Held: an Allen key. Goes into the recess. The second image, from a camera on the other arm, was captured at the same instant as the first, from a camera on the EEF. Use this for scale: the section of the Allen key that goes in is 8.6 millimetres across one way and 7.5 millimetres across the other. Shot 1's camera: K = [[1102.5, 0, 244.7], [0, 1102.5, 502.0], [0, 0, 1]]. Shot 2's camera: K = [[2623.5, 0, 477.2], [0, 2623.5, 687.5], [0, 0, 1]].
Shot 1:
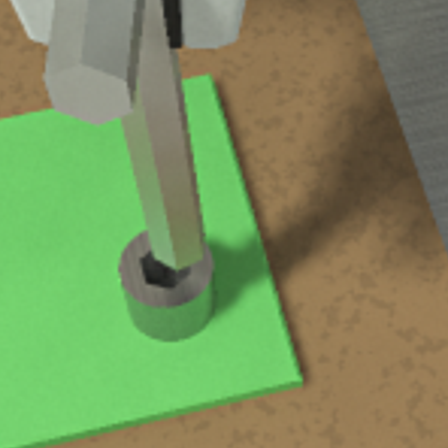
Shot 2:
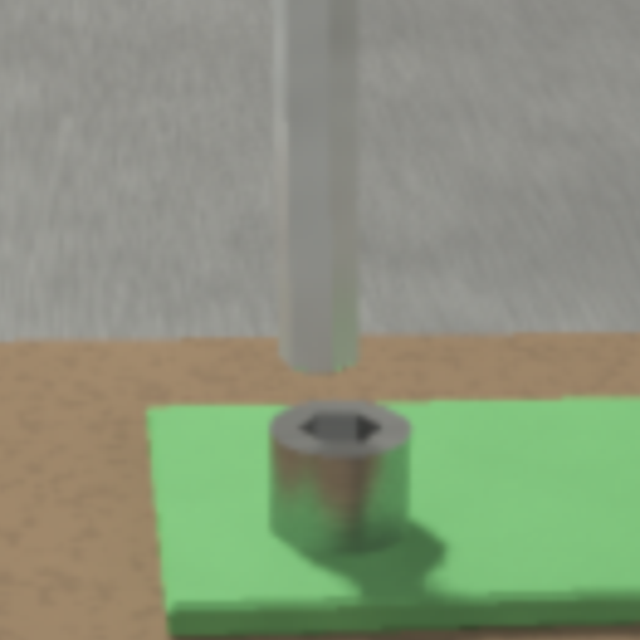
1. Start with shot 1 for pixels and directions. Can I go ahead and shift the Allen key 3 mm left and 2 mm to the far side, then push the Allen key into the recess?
Not yet. Turn the Allen key 17.7° counterclockwise, as seen from its top. Then make that move, and guide it straight in.

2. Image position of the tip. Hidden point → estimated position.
(179, 247)

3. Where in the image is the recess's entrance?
(165, 266)

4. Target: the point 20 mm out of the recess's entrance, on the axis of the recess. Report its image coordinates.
(153, 190)

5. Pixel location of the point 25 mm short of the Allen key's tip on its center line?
(160, 146)

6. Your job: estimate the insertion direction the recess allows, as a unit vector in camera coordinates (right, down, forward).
[0.02, 0.33, 0.94]

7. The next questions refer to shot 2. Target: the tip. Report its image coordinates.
(319, 362)

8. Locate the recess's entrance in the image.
(340, 427)

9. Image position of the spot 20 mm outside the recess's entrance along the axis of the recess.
(343, 246)

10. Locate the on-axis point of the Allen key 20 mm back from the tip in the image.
(317, 173)

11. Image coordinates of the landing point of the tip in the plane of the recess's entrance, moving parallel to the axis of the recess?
(318, 437)

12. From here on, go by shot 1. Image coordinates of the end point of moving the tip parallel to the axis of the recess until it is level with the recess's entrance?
(184, 276)

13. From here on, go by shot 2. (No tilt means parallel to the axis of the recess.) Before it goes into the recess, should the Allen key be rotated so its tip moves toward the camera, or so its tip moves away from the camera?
It should be rotated so its tip moves away from the camera.

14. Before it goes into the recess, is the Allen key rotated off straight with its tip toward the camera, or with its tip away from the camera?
It's rotated with its tip toward the camera.
